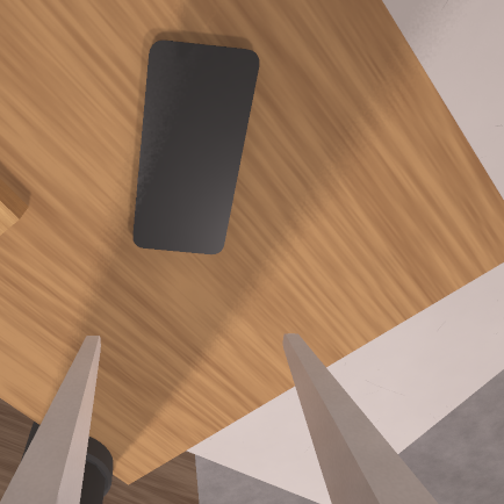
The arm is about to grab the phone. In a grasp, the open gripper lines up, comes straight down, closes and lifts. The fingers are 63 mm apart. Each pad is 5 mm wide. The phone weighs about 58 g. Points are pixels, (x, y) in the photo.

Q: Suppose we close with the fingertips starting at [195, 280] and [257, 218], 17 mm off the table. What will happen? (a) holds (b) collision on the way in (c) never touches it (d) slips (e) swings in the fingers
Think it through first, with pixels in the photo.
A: Way in: clear.
Between the pads: nothing. They close 9 mm short of it.
Answer: c
